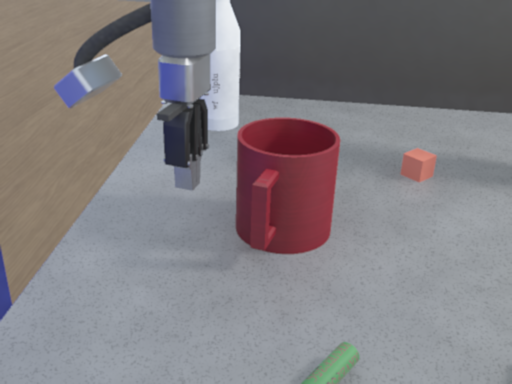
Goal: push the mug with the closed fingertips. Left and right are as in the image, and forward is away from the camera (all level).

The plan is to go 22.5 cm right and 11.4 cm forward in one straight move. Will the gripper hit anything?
Yes.
